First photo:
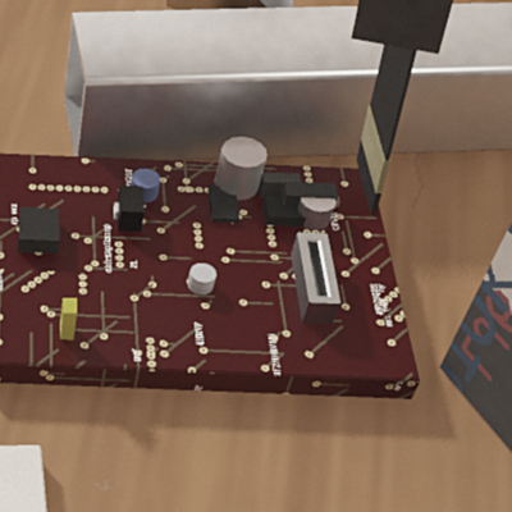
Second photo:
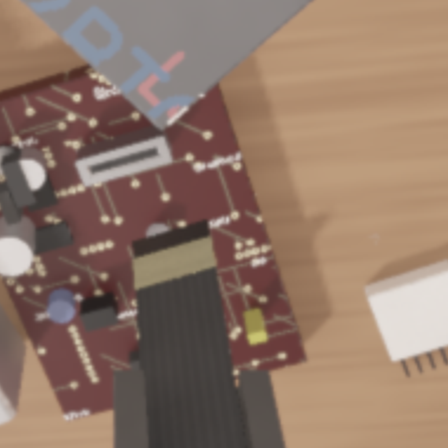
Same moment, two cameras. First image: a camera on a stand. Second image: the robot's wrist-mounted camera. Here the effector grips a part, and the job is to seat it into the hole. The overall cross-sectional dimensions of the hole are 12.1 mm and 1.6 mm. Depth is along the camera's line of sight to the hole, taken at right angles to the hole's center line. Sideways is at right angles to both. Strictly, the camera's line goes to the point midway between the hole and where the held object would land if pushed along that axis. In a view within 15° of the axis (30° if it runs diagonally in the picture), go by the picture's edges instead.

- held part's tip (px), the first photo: (366, 186)
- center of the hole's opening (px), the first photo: (318, 267)
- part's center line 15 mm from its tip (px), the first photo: (386, 103)
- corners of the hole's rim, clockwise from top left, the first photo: (308, 240), (318, 240), (328, 295), (318, 294)
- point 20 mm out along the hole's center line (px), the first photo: (350, 175)
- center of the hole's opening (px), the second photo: (123, 161)
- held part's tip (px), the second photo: (170, 232)
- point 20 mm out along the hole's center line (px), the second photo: (123, 228)
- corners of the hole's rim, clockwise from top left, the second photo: (87, 167), (156, 147), (159, 156), (91, 175)
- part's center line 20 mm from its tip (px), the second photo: (181, 333)
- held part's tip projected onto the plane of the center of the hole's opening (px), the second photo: (164, 149)
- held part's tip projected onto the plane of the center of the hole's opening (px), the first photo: (325, 300)

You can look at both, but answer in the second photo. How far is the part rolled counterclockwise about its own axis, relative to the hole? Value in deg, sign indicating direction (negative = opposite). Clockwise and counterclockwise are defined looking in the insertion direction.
2

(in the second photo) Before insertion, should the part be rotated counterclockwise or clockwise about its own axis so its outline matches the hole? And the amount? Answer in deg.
2° clockwise

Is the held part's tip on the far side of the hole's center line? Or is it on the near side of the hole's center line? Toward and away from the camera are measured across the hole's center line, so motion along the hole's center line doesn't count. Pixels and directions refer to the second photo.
near side

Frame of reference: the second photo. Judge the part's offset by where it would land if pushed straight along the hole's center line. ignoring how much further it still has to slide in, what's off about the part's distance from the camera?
it's too close

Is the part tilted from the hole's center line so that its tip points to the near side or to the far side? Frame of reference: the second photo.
near side

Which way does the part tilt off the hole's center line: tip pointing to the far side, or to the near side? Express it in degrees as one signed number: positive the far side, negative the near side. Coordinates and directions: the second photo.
-5

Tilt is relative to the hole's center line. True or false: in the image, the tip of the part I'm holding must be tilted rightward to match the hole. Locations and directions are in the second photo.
True

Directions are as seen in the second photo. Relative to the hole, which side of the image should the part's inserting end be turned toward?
Right

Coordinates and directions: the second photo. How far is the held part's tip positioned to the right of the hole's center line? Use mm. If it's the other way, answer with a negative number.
6.8
